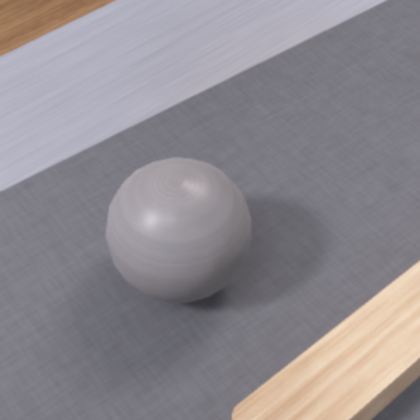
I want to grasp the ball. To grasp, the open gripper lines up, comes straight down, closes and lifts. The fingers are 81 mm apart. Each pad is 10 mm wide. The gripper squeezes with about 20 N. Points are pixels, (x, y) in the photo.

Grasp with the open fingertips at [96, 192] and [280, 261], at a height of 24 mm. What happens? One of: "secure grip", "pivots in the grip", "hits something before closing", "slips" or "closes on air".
secure grip
